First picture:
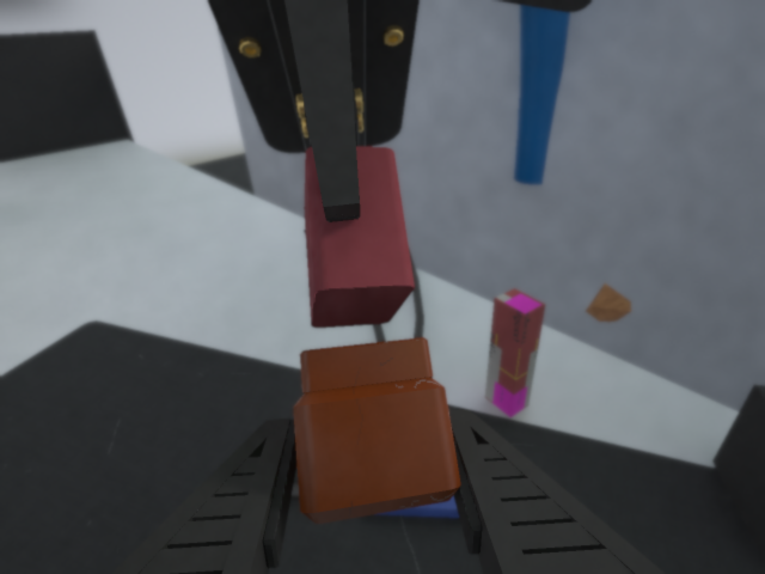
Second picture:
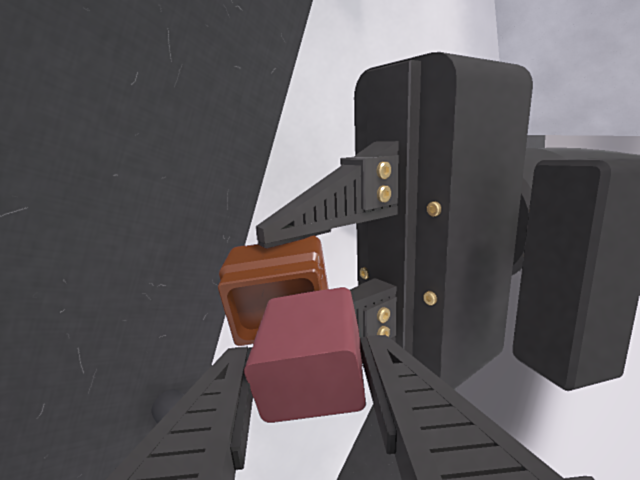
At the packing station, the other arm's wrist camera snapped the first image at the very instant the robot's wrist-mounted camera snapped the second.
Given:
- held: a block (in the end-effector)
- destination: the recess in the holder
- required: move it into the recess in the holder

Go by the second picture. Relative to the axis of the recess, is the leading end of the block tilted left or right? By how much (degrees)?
right, 4.0°

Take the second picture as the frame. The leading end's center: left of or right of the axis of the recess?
right

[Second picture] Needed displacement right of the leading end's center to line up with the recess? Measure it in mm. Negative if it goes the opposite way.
-10.3

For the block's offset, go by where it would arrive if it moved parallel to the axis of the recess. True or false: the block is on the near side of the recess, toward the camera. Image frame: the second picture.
True

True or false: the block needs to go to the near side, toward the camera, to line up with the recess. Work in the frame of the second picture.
False

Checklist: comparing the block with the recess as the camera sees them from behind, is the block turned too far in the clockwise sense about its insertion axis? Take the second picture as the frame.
No

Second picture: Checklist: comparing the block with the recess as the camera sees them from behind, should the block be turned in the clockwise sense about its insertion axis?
Yes

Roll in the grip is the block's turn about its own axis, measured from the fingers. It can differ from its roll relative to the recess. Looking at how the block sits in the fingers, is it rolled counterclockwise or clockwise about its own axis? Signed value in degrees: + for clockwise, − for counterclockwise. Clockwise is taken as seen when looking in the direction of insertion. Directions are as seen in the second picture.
-9.2

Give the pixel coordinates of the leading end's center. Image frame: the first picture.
[358, 309]

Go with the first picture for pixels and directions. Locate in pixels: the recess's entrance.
[358, 354]

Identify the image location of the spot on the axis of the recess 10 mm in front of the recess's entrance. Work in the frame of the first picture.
[352, 302]

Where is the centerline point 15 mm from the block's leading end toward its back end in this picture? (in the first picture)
[349, 228]

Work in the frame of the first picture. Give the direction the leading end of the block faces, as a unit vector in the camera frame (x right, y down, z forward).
[0.12, 0.94, -0.33]

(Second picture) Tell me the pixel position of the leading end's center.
[313, 317]

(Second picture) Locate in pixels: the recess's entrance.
[274, 310]

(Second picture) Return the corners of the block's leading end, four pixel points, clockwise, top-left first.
[265, 299], [349, 285], [359, 335], [280, 348]

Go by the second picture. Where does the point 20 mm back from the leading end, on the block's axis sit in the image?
[307, 372]

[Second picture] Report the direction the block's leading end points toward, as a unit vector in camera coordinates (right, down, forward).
[0.04, -0.34, 0.94]

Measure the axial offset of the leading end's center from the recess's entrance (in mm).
6.0 mm

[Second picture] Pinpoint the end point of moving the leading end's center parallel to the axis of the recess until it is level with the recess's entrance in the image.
[313, 305]

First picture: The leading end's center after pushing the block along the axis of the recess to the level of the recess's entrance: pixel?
[362, 346]

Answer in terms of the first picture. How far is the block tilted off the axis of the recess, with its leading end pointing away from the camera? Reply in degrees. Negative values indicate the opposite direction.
-3.9

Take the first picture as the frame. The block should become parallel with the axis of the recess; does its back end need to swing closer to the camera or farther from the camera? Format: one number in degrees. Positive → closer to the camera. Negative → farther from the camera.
3.9

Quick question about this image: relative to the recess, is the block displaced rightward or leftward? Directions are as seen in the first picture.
It's displaced rightward.

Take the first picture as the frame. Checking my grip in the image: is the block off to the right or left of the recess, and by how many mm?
Right, 0.8 mm
